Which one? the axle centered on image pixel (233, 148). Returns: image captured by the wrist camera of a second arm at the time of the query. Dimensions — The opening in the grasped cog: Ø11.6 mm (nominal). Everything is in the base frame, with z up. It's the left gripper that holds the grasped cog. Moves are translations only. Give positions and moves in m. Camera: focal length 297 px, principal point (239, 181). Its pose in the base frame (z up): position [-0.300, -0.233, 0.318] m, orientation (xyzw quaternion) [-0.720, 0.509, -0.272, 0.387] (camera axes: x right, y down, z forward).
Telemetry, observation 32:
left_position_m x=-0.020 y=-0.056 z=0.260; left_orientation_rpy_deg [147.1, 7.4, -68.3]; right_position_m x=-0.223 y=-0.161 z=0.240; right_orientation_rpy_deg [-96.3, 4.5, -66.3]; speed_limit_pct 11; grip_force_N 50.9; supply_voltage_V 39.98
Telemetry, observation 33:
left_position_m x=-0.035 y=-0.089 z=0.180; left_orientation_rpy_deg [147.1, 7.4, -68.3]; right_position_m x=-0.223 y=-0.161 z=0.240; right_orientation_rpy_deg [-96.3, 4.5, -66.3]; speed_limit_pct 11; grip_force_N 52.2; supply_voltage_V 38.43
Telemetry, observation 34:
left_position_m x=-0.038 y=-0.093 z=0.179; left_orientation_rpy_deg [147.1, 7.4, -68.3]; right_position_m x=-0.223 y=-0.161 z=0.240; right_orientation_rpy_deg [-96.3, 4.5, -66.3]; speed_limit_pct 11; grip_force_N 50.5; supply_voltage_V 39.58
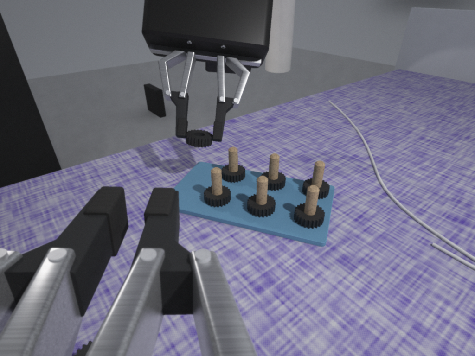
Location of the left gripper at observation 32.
x=-0.020 y=-0.056 z=0.260

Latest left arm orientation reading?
[147.1, 7.4, -68.3]

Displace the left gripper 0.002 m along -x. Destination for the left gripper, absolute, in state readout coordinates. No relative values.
x=-0.040 y=-0.093 z=0.179
